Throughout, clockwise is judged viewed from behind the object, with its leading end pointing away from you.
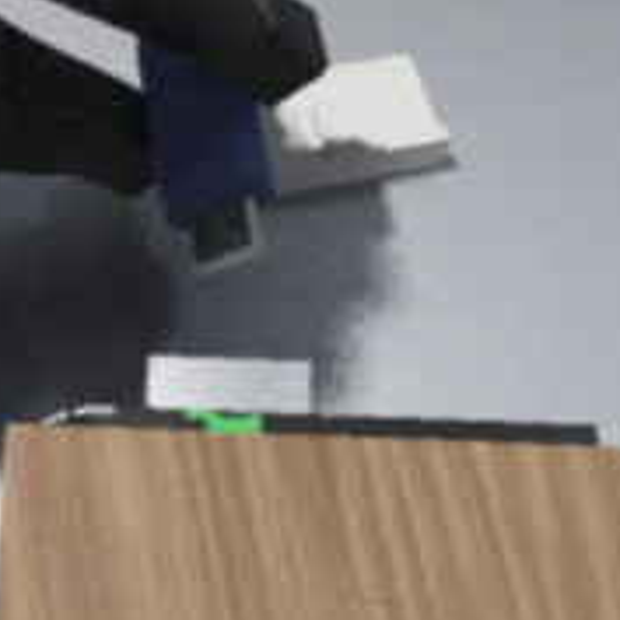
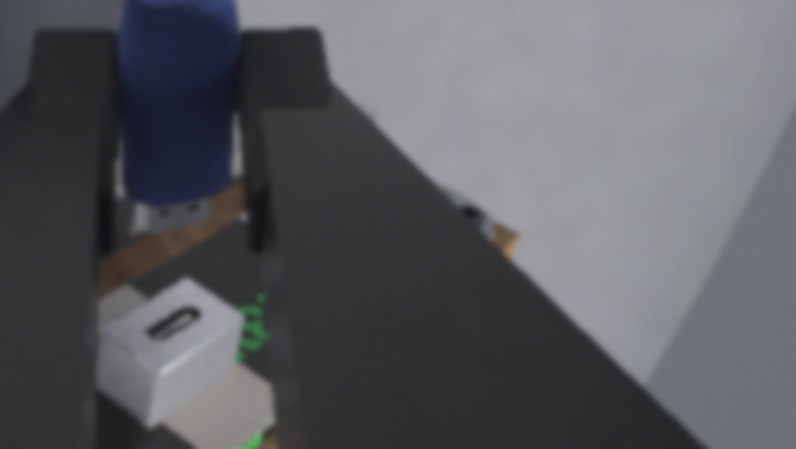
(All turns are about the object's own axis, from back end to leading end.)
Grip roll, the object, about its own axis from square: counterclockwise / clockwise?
counterclockwise
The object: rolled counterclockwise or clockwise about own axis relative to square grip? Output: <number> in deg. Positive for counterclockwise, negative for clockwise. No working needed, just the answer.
15.9
